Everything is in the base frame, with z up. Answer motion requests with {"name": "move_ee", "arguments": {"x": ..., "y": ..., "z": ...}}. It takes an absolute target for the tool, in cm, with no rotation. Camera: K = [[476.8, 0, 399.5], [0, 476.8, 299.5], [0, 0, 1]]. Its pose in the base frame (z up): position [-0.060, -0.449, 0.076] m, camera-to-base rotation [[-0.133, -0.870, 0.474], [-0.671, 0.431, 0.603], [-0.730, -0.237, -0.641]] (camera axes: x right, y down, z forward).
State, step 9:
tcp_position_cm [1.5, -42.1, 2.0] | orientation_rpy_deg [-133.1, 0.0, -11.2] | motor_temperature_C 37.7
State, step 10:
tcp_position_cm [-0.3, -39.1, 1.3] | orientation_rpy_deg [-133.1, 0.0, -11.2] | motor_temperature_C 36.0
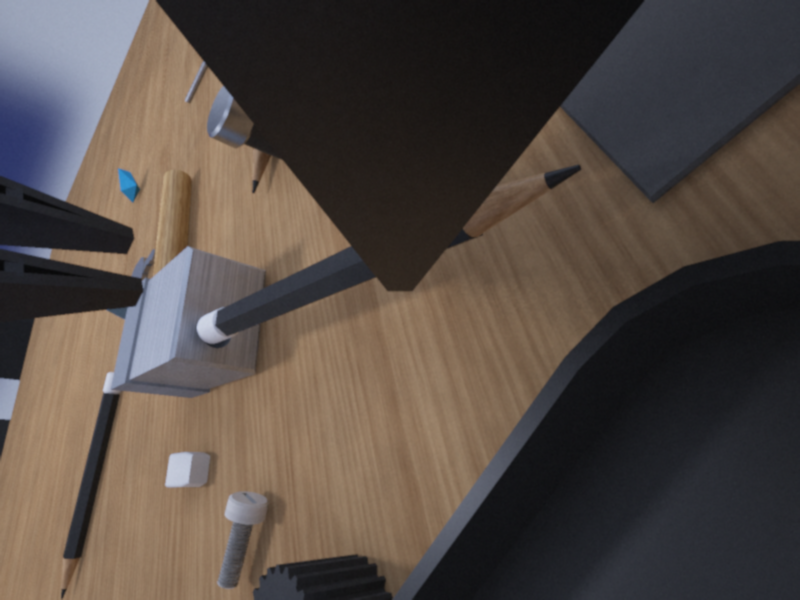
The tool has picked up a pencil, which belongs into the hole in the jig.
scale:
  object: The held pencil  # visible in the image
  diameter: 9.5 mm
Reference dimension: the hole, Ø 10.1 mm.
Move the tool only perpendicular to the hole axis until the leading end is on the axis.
{"name": "move_ee", "arguments": {"x": -0.3, "y": -39.1, "z": 1.0}}
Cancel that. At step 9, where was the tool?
[1.5, -42.1, 2.0]
